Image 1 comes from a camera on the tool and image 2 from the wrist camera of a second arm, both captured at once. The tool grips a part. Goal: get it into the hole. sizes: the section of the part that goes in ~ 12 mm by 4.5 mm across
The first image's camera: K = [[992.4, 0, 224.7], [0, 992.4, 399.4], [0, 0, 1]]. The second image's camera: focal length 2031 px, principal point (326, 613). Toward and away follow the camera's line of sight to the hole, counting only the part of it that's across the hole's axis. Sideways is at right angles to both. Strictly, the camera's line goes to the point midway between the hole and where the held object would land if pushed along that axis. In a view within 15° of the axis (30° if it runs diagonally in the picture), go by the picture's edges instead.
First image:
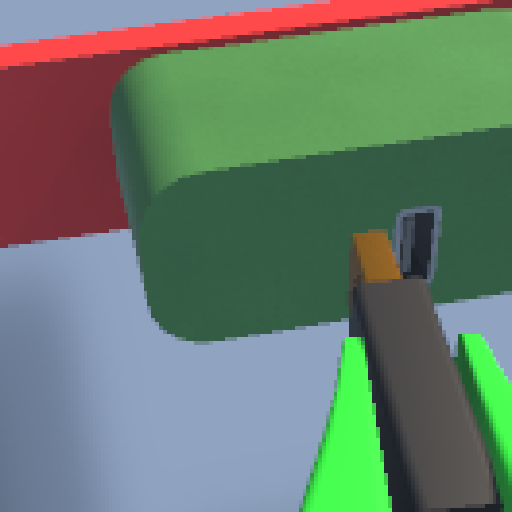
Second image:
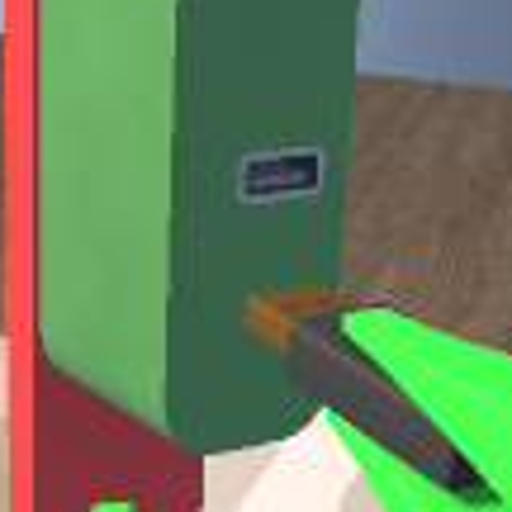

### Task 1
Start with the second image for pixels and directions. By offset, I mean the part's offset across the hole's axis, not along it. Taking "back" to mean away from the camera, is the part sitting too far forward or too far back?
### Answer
too far forward
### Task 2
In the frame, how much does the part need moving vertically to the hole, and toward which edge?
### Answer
16 mm, toward the top edge
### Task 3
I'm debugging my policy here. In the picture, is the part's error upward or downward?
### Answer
Downward
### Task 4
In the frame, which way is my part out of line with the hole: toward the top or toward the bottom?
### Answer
bottom
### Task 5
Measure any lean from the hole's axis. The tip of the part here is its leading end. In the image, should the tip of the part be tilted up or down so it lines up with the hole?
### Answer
down
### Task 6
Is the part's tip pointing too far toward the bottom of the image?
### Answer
No
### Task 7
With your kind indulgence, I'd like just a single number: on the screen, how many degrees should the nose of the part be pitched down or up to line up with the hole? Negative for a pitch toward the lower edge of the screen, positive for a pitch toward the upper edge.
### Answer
-5°
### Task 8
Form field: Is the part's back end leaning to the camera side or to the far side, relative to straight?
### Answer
The back end leans 4° to the far side.
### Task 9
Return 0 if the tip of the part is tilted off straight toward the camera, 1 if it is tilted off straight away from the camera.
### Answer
0
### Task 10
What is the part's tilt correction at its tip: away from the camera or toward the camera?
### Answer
The tip needs 4° away from the camera.
